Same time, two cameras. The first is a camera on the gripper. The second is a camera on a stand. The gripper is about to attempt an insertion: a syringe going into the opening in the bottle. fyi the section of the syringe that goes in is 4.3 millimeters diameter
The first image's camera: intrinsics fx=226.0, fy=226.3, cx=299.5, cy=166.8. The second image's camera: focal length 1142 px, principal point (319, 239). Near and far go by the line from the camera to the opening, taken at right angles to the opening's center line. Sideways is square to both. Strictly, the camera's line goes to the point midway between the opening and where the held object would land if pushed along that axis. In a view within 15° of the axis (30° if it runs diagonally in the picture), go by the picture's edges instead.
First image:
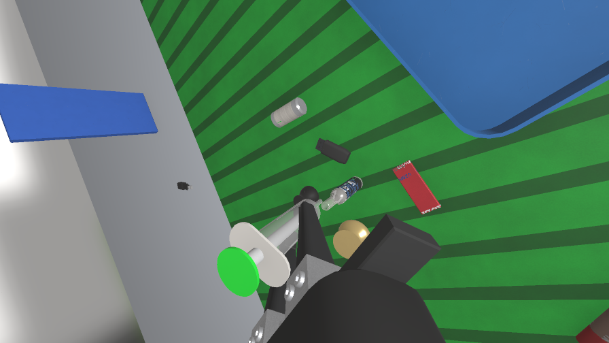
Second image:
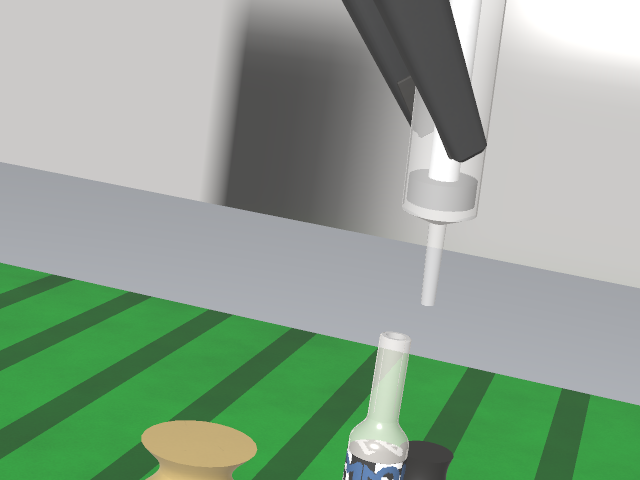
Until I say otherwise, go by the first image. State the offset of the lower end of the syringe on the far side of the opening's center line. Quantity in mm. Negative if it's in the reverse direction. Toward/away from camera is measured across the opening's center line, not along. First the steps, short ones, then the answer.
The first image: tip at (320, 201), opening at (325, 206)
The second image: tip at (427, 303), opening at (396, 336)
Let g be the gap along the axis, d the offset away from the first image's camera, and s the offset downward in the first image
s ≈ -5.8 mm
In the first image it looks 0.3 mm out along the axis: 0.55 g + 0.83 d + 0.02 s = 0.3
In the second image it looks 9.3 mm out along the axis: 0.96 g + 0.28 d - 0.03 s = 9.3
Solving: g = 11.6 mm, d = -7.2 mm
So: -7.2
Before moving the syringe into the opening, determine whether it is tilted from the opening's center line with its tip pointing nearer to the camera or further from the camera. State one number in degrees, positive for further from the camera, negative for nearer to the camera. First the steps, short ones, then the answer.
If it were straight, the syringe would be seen about 34° from end-on
It's seen about 28° from end-on
Its rear end leans 34 - 28 = 6° nearer to the camera, so its tip points further from the camera
So: +6
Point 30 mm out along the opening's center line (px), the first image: (307, 219)
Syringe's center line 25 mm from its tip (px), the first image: (308, 211)
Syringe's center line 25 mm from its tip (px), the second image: (439, 207)
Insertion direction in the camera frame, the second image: [-0.14, 0.97, 0.21]
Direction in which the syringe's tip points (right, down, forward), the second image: [-0.09, 0.95, 0.31]
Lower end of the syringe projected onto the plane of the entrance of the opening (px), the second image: (420, 347)
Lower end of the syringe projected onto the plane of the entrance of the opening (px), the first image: (326, 196)
